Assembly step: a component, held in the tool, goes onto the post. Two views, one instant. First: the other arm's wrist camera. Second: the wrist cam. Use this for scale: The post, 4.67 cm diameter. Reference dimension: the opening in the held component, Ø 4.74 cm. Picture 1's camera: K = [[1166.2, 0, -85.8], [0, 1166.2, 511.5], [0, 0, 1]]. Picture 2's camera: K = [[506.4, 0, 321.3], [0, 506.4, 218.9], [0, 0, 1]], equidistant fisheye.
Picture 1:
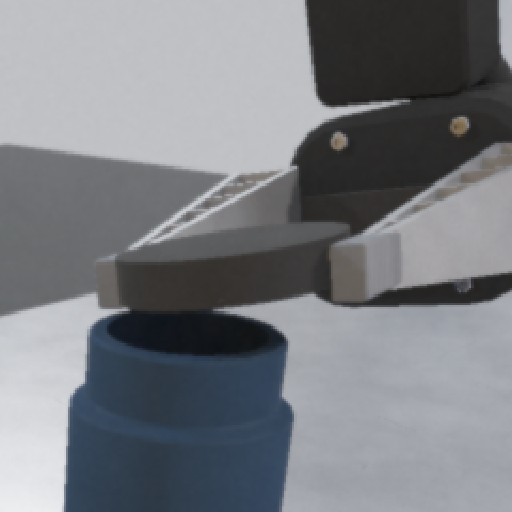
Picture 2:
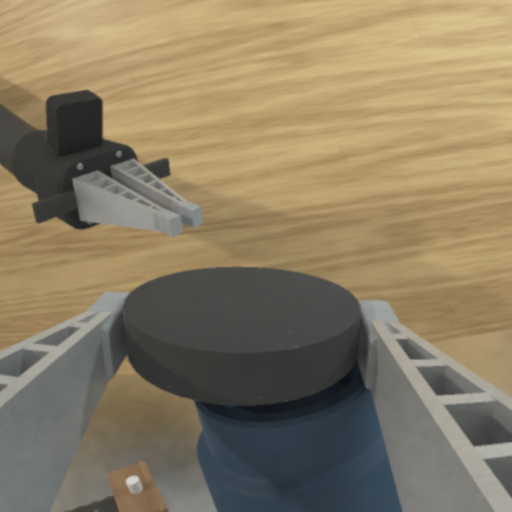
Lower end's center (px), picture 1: (232, 289)
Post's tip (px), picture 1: (187, 332)
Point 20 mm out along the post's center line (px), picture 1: (195, 247)
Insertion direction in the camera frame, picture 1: [0.00, 0.91, 0.42]
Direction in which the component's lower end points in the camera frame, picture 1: [0.16, 0.94, 0.29]
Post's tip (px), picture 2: (284, 369)
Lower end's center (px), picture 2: (241, 345)
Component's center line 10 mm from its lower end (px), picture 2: (241, 304)
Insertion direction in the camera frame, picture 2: [0.15, 0.96, 0.22]
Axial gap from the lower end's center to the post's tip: 10.6 mm
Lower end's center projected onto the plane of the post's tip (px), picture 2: (251, 384)
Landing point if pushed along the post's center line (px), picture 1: (227, 333)
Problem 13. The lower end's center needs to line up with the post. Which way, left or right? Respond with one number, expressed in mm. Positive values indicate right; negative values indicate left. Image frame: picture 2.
8.5
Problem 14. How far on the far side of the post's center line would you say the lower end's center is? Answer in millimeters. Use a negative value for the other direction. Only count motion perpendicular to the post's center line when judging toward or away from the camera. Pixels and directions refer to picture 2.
-4.3
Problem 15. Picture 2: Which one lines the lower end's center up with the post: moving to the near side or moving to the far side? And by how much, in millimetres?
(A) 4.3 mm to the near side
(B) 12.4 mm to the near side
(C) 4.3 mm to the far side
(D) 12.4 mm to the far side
C
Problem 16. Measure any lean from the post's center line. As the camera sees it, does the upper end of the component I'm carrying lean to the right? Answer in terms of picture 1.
No
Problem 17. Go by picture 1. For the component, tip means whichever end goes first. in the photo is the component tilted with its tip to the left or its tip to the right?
right
